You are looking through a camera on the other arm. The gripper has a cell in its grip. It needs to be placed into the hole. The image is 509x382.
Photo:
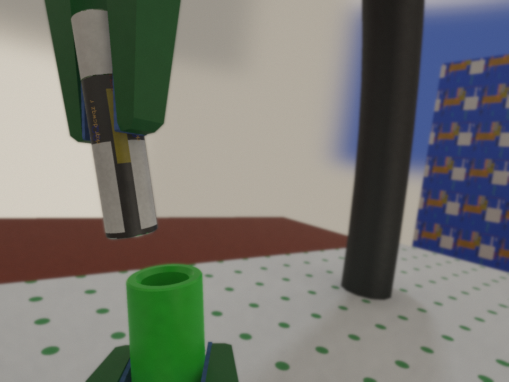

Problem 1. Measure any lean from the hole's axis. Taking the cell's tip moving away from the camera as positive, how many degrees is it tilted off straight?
-2°
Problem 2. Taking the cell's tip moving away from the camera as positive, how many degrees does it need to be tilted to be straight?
2°
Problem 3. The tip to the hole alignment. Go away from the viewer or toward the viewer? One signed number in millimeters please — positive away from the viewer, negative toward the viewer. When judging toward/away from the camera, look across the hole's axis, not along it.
4
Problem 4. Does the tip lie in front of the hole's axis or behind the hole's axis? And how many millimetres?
4 mm in front
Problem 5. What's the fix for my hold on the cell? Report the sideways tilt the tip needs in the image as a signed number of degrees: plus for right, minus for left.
-5°
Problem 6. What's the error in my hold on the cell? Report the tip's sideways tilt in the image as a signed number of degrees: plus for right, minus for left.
5°
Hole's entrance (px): (165, 275)
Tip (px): (132, 233)
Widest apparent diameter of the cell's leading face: 51 px
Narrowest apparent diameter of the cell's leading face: 8 px
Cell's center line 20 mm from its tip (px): (118, 139)
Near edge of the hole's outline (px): (166, 283)
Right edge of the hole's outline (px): (188, 272)
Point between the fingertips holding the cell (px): (114, 137)
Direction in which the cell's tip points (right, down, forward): [0.12, 0.99, 0.09]
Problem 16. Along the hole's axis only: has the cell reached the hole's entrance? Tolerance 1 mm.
No
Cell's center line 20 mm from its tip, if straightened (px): (127, 138)
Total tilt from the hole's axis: 6°
